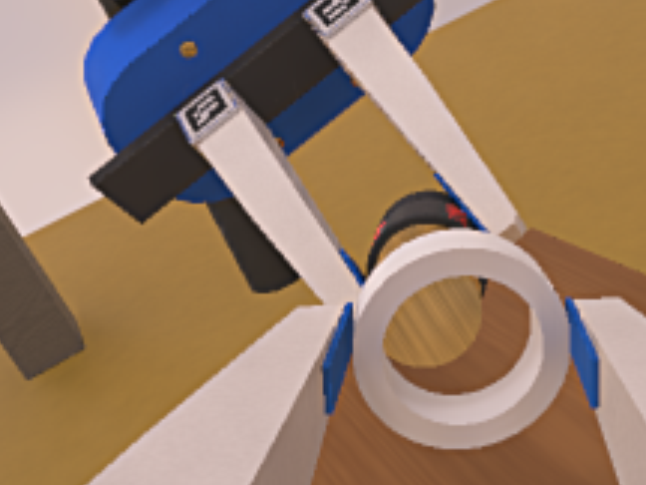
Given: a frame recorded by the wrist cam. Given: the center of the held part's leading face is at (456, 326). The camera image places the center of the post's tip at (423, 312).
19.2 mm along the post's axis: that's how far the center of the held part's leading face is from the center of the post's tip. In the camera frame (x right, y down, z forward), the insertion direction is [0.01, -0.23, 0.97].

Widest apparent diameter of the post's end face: 118 px
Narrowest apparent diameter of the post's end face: 111 px
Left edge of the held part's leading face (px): (353, 326)
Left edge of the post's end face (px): (364, 309)
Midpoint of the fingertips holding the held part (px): (459, 320)
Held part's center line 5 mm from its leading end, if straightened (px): (456, 337)
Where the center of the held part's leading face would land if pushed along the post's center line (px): (455, 291)

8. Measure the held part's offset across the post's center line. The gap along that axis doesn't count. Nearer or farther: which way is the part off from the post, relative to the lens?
Nearer

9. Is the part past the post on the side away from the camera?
No

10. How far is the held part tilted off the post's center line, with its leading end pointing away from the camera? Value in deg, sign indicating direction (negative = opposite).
-4

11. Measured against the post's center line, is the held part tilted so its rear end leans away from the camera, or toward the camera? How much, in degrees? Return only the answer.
4 deg away

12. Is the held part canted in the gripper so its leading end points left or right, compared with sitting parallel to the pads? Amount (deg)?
6 deg left

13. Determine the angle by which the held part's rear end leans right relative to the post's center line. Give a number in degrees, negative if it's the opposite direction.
6

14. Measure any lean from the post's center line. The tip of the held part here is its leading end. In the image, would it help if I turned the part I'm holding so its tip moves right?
Yes
